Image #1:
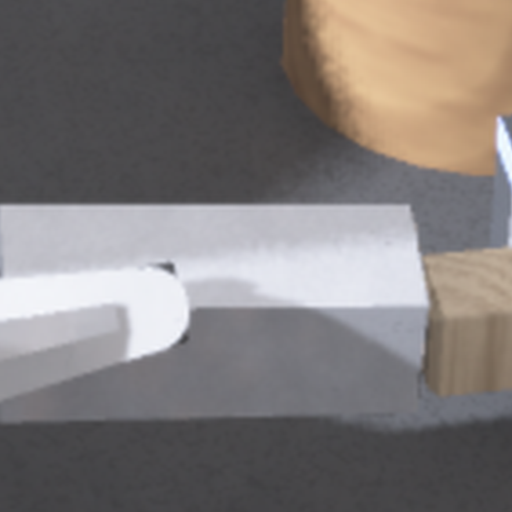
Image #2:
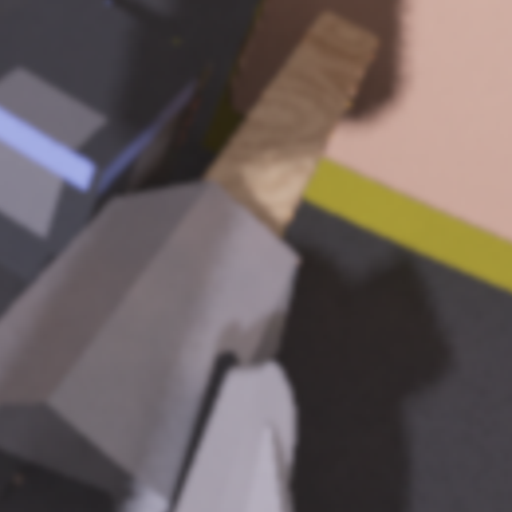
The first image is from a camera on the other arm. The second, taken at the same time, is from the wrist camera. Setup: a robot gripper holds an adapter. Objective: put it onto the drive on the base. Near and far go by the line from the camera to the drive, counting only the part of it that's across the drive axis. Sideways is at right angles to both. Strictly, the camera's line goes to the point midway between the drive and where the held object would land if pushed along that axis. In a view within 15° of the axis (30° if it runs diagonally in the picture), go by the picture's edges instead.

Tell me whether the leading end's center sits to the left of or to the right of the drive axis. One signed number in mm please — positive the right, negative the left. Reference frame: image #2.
-1.0
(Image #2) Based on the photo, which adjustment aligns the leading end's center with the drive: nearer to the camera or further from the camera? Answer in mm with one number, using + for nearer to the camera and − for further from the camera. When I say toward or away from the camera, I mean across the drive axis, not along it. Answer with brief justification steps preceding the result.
Image #2: leading end at (196, 273), drive at (203, 276)
Image #1: leading end at (399, 312), drive at (419, 327)
Let g be the gap along the axis, d the offset away from image #2's camera, and s the offset to the right in image #2
s ≈ -1.0 mm
In image #2 it looks 0.1 mm out along the axis: 0.65 g + 0.76 d = 0.1
In image #1 it looks 2.2 mm out along the axis: 0.98 g + 0.14 d - 0.13 s = 2.2
Solving: g = 2.4 mm, d = -1.9 mm
So: -1.9
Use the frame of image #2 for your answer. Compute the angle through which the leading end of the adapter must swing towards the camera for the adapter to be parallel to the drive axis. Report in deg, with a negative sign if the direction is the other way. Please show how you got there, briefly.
If it were straight, the adapter would be seen about 40° from end-on
It's seen about 34° from end-on
Its rear end leans 40 - 34 = 6° nearer to the camera, so its leading end points further from the camera
So: +6
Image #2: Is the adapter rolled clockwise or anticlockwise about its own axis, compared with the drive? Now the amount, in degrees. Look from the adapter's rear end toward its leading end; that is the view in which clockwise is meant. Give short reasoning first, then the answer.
Across its leading end, its midline runs from (108, 243) to (288, 301)
Matched to the drive, that would run from (112, 228) to (283, 315)
So it's rolled about 11° anticlockwise
So: 11° anticlockwise
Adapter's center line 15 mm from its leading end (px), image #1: (277, 313)
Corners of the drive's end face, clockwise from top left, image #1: (412, 265), (431, 319), (426, 389), (408, 334)
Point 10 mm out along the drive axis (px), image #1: (338, 335)
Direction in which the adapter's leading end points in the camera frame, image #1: [0.97, -0.01, 0.25]
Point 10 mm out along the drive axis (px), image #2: (177, 320)
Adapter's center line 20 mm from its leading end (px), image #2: (143, 355)
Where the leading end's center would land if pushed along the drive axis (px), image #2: (202, 263)
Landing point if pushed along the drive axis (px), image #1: (418, 310)
